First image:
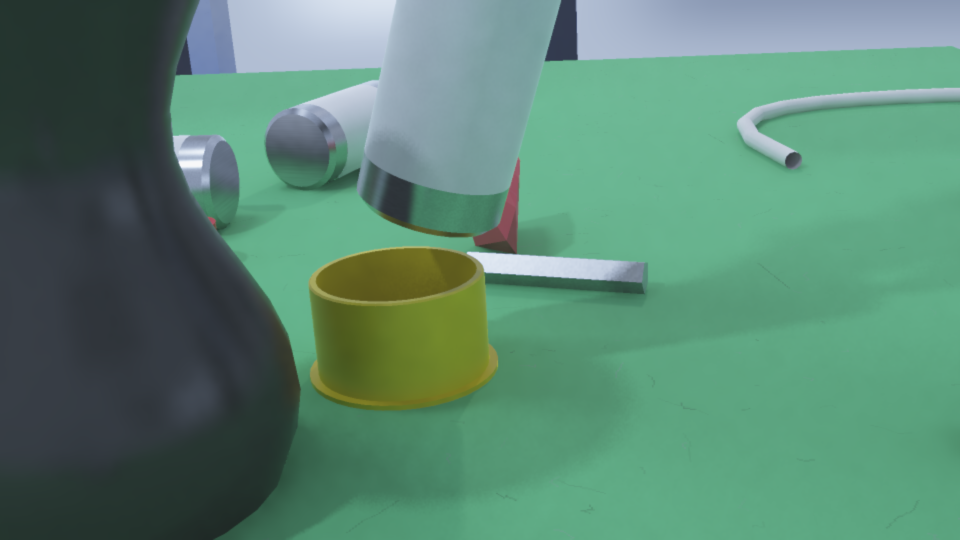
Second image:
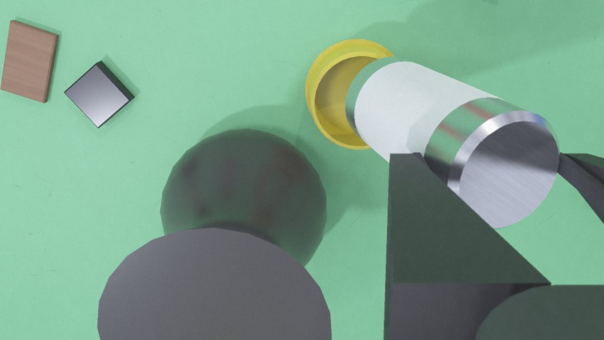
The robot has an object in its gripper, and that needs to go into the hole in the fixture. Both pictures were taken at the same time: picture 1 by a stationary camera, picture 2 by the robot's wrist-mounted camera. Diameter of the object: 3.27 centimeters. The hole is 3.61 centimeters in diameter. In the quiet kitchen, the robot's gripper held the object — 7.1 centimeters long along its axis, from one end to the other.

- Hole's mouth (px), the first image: [396, 272]
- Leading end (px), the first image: [427, 210]
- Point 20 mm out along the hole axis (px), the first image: [389, 186]
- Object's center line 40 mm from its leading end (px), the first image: [470, 34]
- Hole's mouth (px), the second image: [360, 102]
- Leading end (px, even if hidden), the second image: [384, 100]
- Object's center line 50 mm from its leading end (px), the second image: [461, 147]
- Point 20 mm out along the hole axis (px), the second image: [366, 115]
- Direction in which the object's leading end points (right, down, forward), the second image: [-0.30, -0.37, 0.88]
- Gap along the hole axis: 13 mm
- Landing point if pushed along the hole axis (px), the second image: [379, 92]
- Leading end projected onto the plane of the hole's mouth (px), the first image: [431, 266]
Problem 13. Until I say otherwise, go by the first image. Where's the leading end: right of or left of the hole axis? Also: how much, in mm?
Right, 8 mm
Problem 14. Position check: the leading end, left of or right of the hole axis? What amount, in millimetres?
Right, 8 mm
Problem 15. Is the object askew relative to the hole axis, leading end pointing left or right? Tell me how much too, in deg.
Left, 16.8°
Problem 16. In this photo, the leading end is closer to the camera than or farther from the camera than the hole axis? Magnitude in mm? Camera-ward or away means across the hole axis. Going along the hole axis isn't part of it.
Farther, 3 mm
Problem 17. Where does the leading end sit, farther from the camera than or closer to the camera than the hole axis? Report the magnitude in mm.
Farther, 3 mm
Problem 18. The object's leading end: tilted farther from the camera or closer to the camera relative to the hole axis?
Farther
